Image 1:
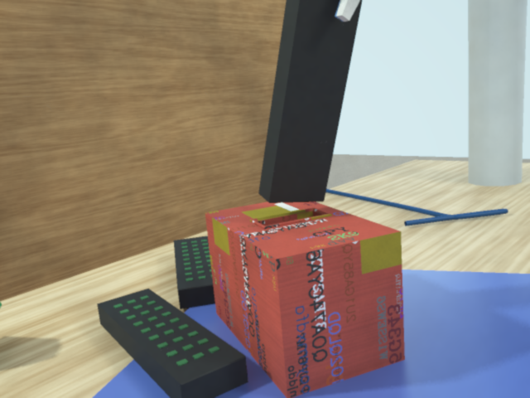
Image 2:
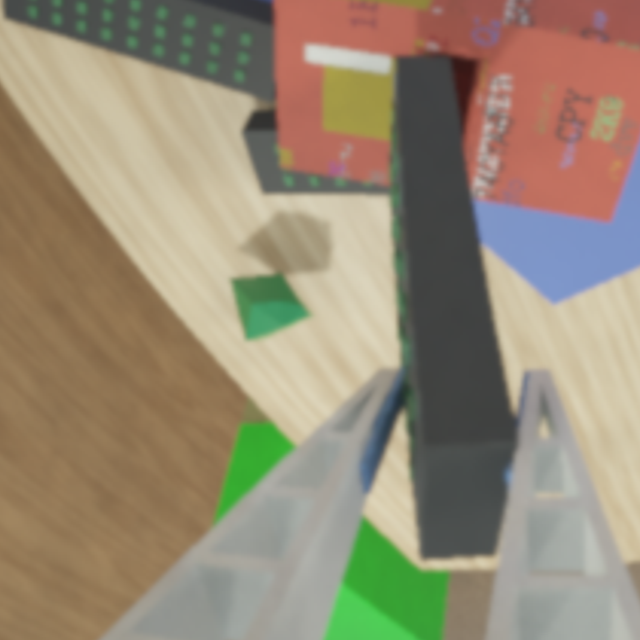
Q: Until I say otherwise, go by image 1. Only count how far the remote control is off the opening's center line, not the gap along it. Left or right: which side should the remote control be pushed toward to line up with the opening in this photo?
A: left
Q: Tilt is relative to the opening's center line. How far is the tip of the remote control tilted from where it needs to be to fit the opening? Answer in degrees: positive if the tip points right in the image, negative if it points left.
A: -13.0°
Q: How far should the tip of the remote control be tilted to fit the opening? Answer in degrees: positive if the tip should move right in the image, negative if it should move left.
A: +13.0°
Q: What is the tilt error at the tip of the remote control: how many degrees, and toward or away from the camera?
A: 7.3° away from the camera
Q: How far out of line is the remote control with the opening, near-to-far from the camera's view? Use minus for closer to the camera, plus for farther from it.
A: +7.7 mm
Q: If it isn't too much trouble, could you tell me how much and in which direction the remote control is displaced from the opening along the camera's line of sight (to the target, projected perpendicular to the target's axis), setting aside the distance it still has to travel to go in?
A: 7.7 mm away from the camera
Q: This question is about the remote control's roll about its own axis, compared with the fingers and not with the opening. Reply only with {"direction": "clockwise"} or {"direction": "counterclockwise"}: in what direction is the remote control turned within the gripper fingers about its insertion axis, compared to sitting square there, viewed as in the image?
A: {"direction": "clockwise"}
